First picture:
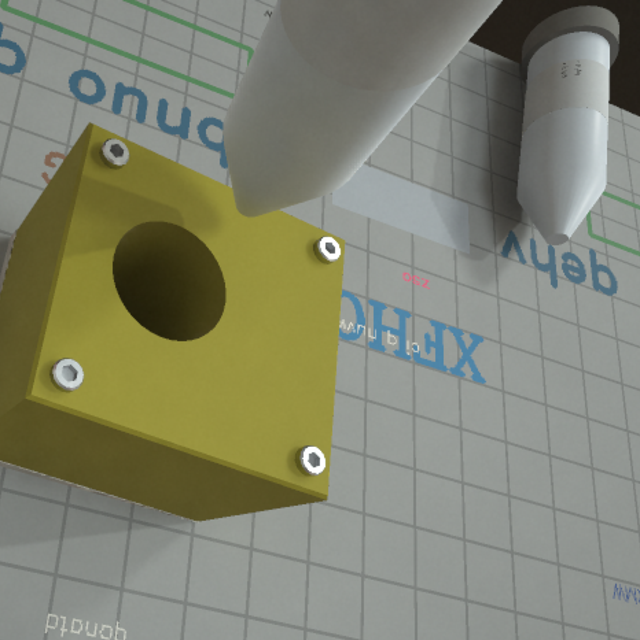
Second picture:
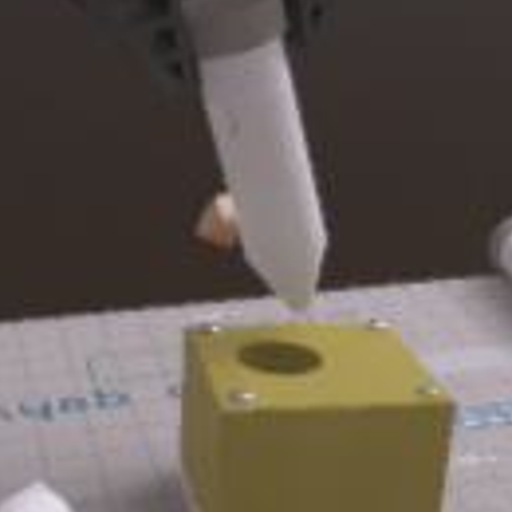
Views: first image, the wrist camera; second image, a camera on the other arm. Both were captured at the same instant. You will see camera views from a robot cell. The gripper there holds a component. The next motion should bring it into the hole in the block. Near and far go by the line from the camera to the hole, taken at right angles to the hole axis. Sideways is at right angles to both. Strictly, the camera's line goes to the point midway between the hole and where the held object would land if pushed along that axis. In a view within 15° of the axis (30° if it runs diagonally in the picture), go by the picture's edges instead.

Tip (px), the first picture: (250, 204)
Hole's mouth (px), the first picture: (170, 279)
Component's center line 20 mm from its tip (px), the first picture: (296, 131)
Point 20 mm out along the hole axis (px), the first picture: (243, 222)
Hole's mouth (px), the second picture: (279, 357)
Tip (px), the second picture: (300, 308)
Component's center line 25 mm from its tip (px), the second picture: (280, 226)
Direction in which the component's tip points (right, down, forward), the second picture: [0.22, 0.81, 0.55]
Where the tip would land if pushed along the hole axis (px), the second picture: (298, 335)
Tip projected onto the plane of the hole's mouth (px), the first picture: (224, 225)

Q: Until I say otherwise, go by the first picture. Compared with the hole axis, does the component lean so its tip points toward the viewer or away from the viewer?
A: Away

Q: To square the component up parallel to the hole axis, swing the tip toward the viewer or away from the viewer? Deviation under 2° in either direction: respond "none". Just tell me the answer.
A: Toward

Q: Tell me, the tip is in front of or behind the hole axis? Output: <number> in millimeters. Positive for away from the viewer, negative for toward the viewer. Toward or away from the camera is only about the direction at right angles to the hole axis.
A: 18

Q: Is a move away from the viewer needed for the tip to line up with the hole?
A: No

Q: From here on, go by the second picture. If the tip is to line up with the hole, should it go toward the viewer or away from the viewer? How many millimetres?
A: 17 mm toward

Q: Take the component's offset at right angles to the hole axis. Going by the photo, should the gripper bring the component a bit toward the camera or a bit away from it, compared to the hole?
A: A bit toward the camera, 17 mm.
